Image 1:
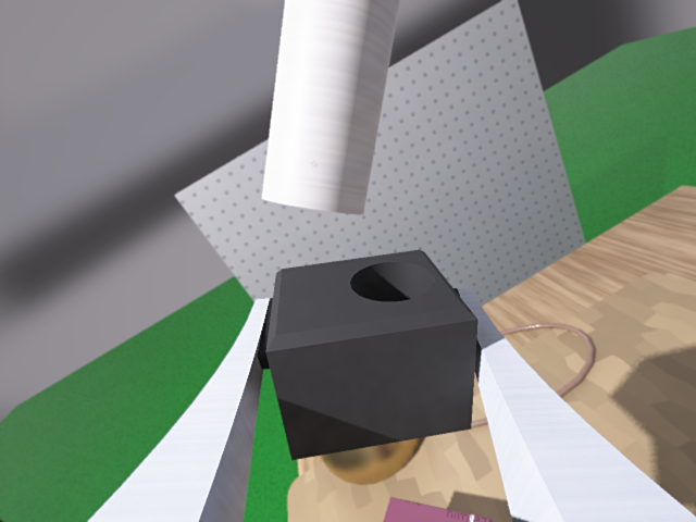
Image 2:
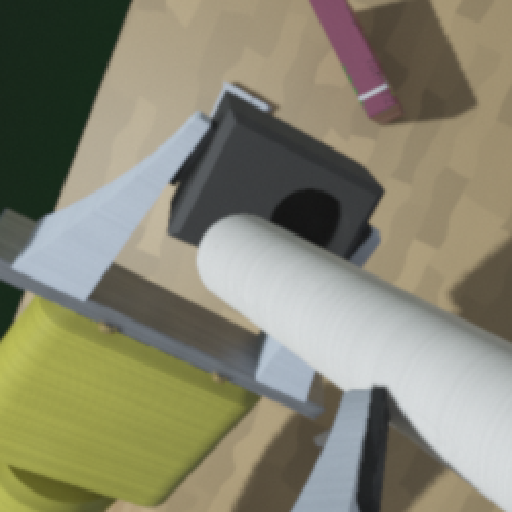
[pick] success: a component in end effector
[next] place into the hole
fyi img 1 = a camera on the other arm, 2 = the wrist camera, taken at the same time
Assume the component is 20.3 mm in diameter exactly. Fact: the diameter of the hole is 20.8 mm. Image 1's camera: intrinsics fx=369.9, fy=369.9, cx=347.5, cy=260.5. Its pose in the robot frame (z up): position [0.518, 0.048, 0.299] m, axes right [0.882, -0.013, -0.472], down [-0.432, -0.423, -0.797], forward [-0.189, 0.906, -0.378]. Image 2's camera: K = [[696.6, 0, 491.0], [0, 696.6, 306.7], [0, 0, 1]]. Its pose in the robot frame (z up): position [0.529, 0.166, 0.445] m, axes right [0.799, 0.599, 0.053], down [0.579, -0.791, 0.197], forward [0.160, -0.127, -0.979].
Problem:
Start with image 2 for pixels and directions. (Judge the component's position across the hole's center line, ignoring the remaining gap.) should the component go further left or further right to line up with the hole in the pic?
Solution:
further right
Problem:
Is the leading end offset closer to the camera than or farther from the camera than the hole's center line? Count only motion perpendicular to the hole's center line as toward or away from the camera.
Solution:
closer
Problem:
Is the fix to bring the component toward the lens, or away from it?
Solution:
Away from the lens, 5 mm.
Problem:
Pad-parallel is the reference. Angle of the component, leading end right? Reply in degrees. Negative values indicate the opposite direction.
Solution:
-40
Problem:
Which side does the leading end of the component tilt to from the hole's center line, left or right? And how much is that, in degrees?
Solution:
21° left
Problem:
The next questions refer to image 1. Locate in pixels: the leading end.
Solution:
(313, 205)
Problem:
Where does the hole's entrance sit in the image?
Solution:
(391, 279)
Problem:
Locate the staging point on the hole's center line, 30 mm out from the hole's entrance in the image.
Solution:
(385, 157)
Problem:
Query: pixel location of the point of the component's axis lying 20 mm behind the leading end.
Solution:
(328, 101)
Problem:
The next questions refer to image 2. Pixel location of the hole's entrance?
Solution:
(310, 226)
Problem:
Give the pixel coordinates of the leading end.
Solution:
(241, 257)
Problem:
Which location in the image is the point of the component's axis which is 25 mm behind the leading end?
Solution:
(292, 288)
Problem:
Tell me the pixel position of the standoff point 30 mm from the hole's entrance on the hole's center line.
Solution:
(327, 266)
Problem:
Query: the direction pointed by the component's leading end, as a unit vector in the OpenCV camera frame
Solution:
[-0.66, -0.30, 0.69]
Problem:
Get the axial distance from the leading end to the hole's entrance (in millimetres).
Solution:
24
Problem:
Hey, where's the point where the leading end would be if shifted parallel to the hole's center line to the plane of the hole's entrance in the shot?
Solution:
(236, 226)
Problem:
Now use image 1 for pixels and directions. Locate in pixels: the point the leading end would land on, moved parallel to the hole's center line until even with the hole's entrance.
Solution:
(327, 306)
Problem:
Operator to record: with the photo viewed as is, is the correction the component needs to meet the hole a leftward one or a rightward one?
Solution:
Rightward
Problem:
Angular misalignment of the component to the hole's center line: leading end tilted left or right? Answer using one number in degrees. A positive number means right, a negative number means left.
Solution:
-15
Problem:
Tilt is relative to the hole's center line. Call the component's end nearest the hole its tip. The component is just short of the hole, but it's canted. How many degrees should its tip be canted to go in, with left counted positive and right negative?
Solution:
-15°
